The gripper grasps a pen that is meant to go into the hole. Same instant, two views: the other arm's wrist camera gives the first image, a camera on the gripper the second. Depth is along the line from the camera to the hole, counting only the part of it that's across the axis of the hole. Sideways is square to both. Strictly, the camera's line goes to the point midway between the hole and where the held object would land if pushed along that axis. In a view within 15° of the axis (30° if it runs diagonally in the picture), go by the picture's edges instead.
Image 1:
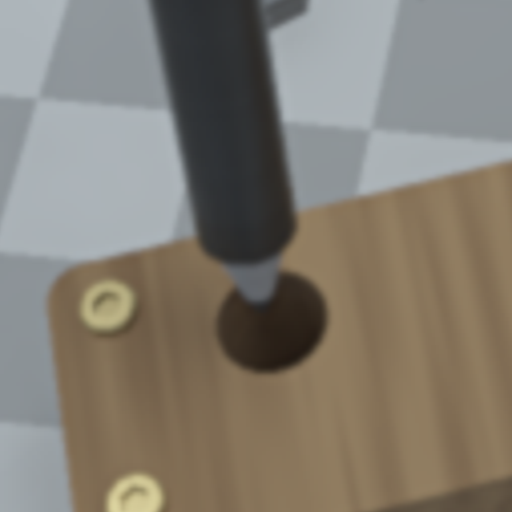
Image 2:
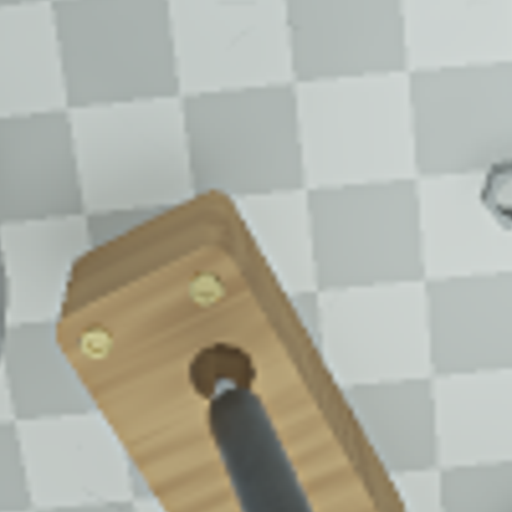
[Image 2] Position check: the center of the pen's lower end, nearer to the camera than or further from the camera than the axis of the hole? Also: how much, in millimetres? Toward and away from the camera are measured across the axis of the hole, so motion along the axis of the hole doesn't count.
Nearer, 0.4 mm
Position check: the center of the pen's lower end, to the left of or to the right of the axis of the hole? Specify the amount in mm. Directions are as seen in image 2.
Left, 0.2 mm
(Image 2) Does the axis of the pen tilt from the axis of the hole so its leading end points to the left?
Yes
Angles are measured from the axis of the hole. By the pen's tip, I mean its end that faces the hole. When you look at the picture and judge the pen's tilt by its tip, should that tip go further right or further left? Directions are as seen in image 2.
The tip should go further right.
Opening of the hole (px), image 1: (272, 321)
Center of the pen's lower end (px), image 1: (261, 309)
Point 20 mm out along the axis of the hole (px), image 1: (229, 214)
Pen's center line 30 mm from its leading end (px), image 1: (220, 77)
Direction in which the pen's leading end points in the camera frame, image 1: [-0.02, 0.68, 0.73]
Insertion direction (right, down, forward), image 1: [0.03, 0.53, 0.85]
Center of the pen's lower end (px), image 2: (220, 379)
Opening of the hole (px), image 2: (222, 373)
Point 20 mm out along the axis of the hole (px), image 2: (220, 436)
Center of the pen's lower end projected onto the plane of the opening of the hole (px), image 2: (220, 371)
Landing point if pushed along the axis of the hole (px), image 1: (267, 322)
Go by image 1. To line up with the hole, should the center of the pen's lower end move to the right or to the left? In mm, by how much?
Right, 0.4 mm
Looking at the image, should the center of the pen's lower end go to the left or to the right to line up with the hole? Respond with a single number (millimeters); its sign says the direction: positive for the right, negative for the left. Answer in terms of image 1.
0.4
